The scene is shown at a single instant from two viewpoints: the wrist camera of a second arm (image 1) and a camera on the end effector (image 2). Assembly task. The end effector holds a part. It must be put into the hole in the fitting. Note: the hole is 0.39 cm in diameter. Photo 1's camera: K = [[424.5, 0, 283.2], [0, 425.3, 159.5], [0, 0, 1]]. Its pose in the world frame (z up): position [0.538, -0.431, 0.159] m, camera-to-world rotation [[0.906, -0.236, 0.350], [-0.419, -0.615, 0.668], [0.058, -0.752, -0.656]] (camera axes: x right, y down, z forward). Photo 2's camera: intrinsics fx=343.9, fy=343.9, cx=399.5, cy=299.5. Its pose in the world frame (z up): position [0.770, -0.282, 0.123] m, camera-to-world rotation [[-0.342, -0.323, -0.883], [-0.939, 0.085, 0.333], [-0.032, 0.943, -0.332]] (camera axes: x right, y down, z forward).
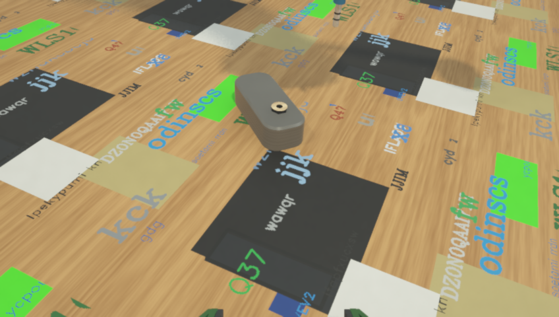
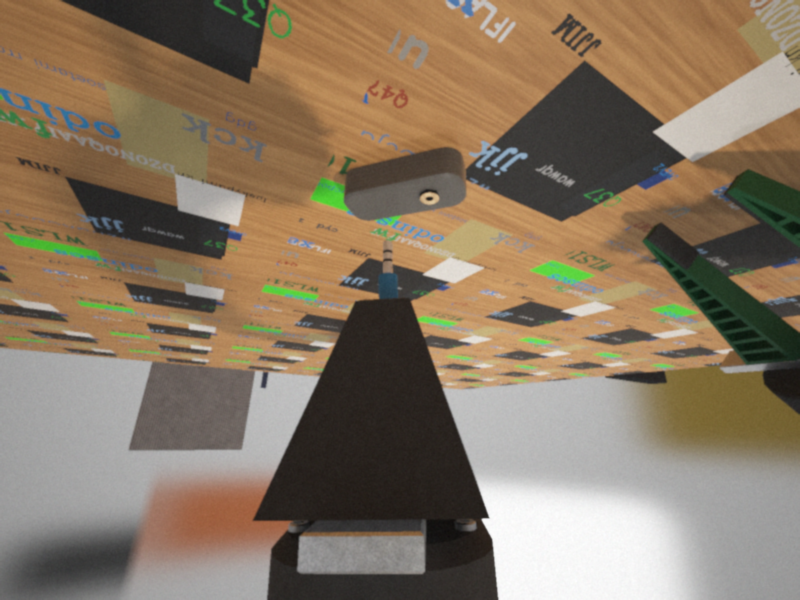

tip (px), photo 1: (335, 26)
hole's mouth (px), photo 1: (279, 106)
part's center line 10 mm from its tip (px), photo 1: (338, 9)
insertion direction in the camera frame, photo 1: [-0.06, 0.75, 0.66]
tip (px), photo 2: (387, 241)
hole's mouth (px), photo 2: (429, 198)
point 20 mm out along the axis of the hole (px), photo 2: (429, 234)
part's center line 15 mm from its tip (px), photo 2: (388, 279)
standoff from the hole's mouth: 41.7 mm
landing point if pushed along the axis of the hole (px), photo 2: (391, 151)
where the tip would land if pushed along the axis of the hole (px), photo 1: (326, 90)

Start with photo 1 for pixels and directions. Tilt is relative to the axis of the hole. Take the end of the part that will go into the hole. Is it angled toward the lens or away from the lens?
Away from the lens

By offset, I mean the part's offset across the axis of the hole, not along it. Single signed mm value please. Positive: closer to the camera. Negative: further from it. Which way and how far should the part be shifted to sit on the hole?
23.0

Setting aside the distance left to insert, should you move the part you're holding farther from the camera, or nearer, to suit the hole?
Nearer

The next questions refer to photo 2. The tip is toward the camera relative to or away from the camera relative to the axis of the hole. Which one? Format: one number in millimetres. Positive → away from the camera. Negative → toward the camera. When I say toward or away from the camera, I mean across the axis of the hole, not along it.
-31.1

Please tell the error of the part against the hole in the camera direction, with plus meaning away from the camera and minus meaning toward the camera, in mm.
-31.1 mm
